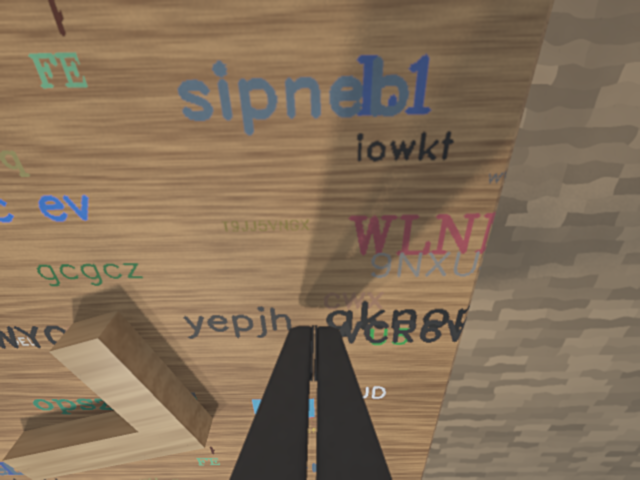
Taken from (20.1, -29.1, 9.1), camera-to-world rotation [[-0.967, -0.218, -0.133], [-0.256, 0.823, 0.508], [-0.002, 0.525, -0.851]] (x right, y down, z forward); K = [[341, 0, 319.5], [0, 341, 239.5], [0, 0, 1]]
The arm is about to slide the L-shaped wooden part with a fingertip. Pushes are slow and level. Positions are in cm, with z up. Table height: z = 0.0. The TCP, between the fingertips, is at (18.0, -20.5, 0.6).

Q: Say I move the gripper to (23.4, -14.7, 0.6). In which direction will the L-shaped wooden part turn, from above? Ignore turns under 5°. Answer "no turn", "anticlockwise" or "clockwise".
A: no turn

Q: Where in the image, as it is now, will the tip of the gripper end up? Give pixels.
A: (153, 402)

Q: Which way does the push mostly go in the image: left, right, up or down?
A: left
